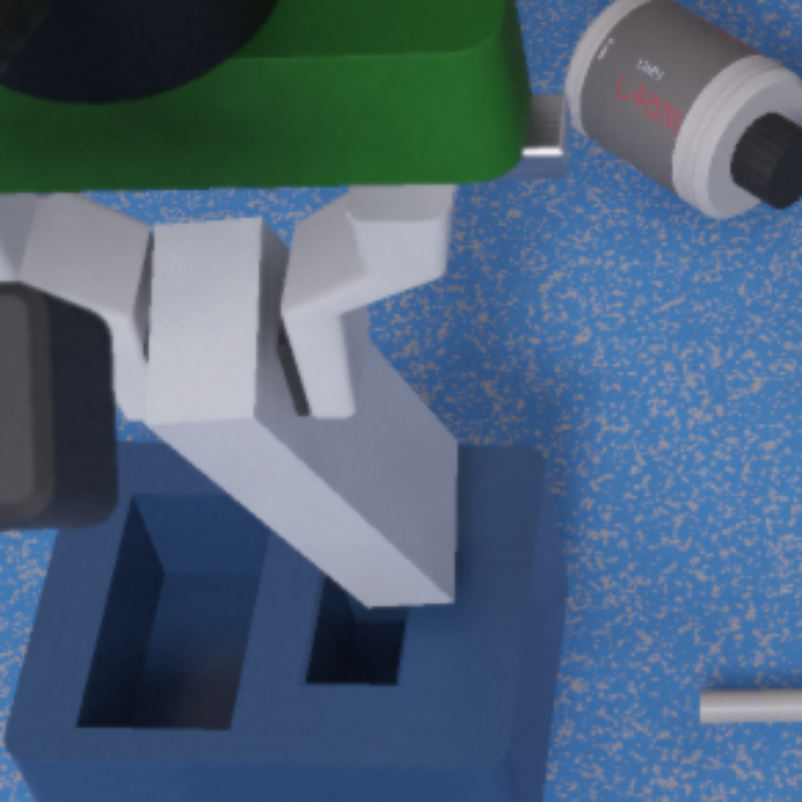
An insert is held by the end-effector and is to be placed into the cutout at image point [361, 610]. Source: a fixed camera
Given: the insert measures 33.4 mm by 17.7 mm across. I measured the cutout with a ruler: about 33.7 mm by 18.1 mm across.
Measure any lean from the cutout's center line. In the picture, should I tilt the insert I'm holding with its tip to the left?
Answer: Yes
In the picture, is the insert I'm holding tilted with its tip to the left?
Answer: No
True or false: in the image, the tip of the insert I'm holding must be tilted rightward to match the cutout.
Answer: False
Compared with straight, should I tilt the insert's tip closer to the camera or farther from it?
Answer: Closer to the camera.
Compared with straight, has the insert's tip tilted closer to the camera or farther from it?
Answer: Farther from the camera.
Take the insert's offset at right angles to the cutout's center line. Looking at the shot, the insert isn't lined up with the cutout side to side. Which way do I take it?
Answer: Left
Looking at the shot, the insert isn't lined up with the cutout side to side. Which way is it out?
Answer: Right
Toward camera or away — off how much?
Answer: 9.8 mm away from the camera.
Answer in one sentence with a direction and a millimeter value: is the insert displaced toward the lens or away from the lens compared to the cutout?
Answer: It is displaced 9.8 mm away from the lens.
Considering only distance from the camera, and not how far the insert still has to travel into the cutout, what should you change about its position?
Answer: Move it closer to the camera
